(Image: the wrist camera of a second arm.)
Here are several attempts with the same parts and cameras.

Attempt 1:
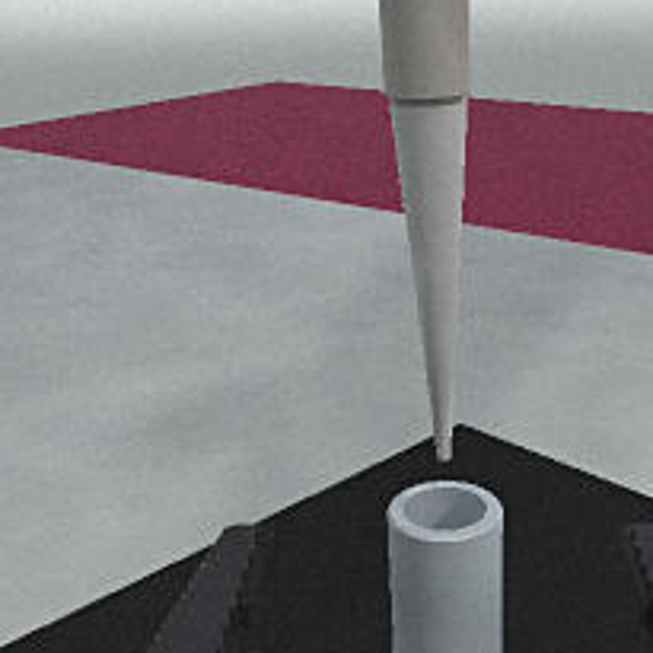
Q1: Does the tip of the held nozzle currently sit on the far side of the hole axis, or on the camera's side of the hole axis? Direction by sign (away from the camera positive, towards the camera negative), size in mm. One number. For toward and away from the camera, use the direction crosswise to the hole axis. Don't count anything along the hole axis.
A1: -3.2
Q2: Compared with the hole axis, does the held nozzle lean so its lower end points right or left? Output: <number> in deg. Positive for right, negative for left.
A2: 1
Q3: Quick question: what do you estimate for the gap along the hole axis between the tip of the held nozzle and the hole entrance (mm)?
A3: 9.4

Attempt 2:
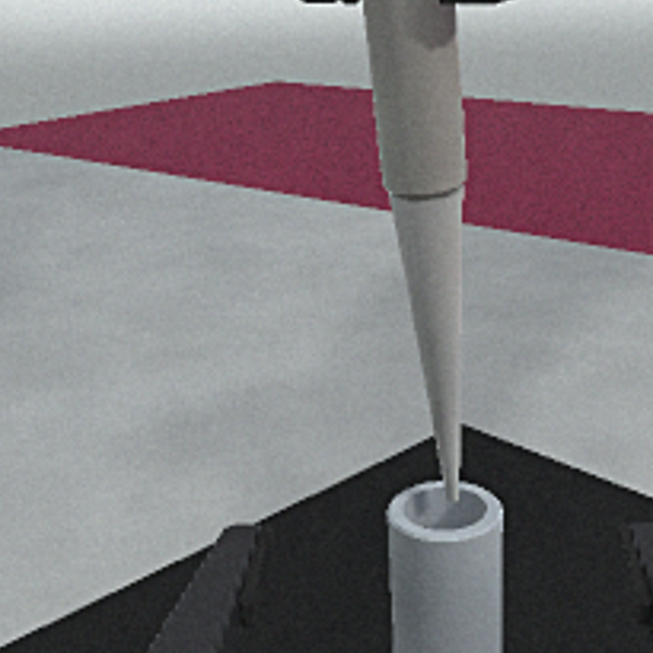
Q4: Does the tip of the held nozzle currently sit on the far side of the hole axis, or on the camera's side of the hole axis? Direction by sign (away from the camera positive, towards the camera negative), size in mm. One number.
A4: 2.0
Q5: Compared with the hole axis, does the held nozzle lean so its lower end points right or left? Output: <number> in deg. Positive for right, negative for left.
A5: 3
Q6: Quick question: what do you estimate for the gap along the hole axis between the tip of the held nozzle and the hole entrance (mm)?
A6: 0.3

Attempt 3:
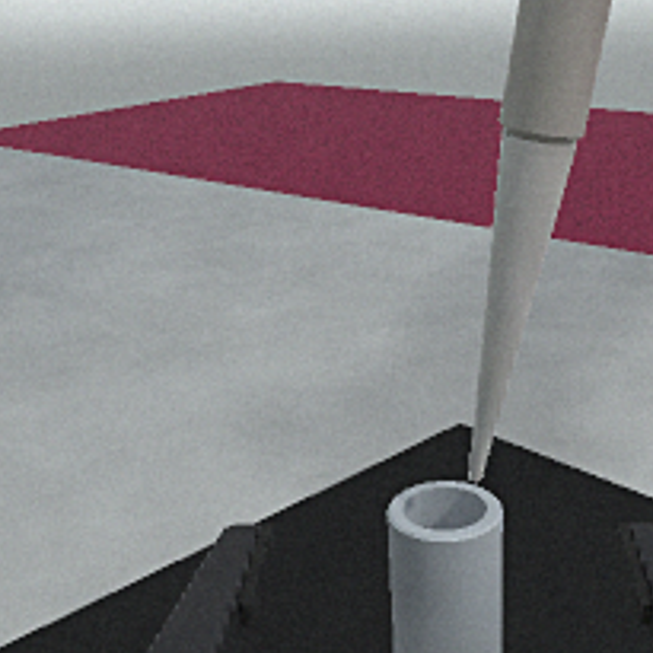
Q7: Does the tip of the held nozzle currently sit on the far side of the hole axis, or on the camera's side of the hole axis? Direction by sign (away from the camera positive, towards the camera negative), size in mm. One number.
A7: -2.6
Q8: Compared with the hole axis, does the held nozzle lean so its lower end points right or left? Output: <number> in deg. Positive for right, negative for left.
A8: -10
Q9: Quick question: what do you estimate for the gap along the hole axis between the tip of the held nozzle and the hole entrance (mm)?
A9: 6.0

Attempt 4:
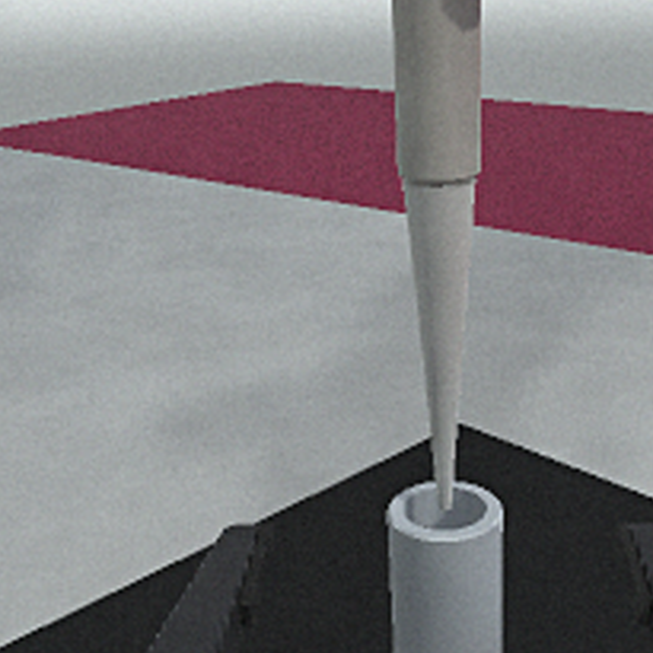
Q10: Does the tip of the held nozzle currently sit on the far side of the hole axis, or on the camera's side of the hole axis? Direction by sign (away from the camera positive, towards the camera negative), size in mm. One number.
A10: 0.0
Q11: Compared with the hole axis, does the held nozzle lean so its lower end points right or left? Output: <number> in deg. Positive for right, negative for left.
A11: 0
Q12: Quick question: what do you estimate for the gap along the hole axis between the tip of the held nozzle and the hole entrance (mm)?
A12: 0.1

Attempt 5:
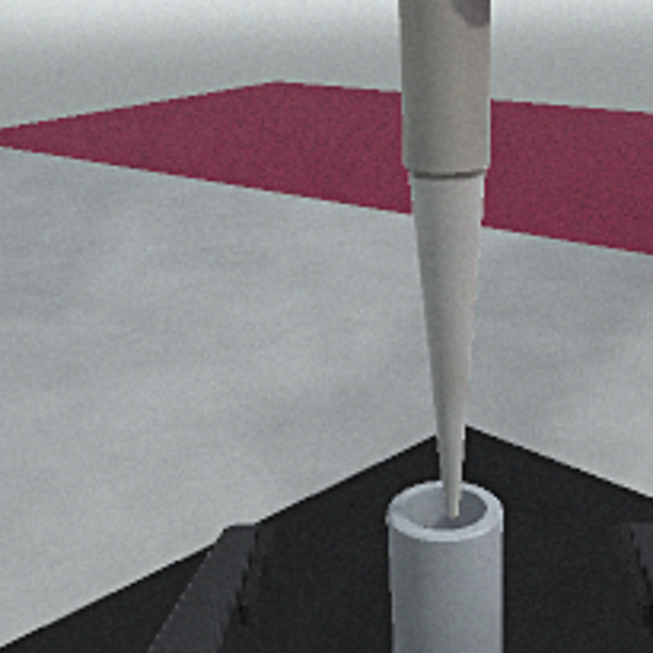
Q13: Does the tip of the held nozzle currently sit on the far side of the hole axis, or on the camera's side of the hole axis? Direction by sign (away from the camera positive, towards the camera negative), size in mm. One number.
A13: -4.8
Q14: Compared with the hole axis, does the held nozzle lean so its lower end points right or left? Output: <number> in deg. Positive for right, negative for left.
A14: 0
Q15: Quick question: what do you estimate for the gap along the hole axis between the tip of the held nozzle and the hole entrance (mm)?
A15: 1.9

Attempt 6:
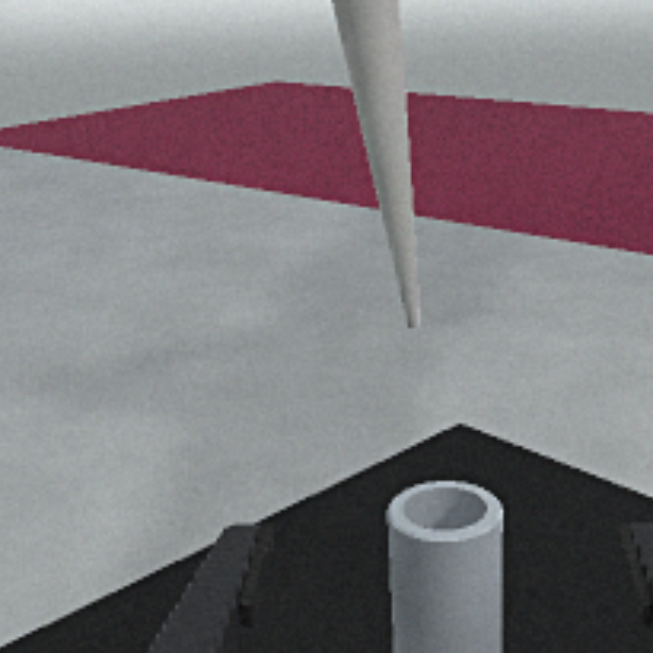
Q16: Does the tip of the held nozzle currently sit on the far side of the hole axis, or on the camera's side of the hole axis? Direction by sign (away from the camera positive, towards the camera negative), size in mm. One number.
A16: 4.5
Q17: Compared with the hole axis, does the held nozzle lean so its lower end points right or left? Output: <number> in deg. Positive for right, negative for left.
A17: 6
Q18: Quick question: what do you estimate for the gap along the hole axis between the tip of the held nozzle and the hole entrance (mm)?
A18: 24.7

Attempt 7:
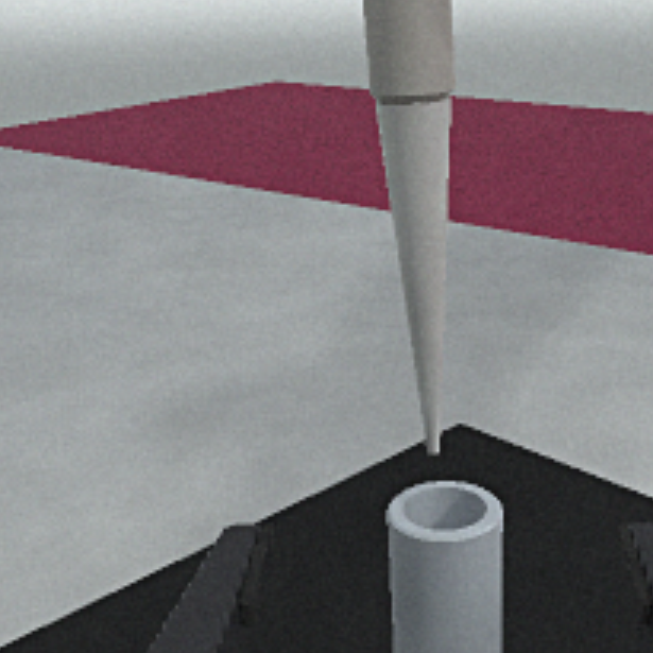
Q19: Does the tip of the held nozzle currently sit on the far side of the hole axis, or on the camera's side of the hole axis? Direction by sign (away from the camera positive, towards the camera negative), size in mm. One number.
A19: -1.0
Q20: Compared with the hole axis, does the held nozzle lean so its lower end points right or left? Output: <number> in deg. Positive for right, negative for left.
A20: 2
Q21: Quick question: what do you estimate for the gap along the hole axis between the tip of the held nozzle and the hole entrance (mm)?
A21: 9.2

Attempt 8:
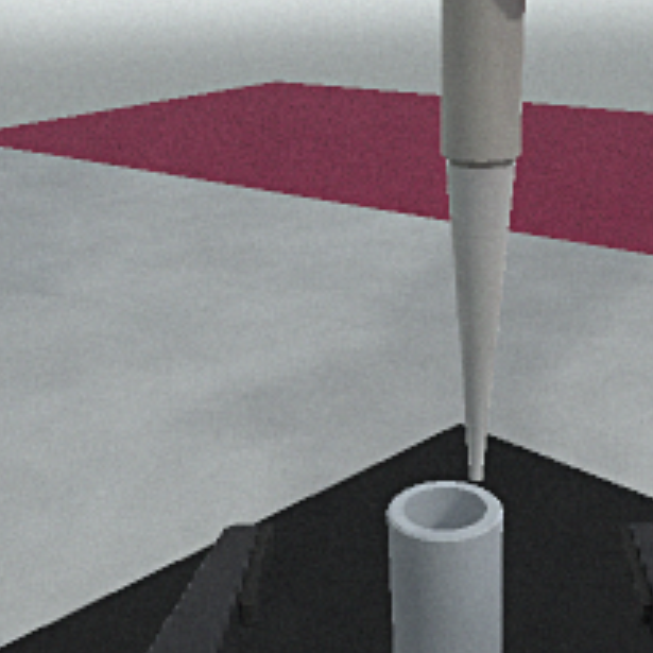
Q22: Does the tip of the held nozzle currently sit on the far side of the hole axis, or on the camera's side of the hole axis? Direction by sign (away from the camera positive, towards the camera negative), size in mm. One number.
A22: 6.9
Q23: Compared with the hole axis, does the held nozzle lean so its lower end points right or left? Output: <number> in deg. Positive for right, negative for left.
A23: -1
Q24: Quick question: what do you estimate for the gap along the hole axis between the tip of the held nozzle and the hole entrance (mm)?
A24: 0.8
